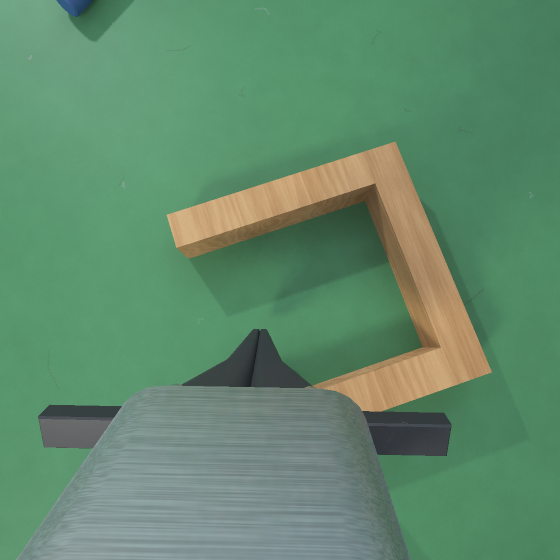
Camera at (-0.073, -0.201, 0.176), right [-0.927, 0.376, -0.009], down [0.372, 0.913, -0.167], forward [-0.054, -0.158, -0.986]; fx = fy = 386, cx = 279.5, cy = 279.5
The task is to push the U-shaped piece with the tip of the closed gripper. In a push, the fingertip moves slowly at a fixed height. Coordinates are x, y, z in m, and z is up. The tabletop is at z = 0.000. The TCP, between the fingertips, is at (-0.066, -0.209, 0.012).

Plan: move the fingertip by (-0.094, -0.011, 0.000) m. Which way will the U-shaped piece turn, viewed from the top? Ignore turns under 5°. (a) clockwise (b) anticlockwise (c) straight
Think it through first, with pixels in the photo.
The push goes from (260, 334) to (449, 228).
In the photo, it goes mostly right.
The center of mass is at (345, 285).
The push's line passes through the center of mass.
Pushing right, through the center of mass, slides it with almost no turn.
Answer: c
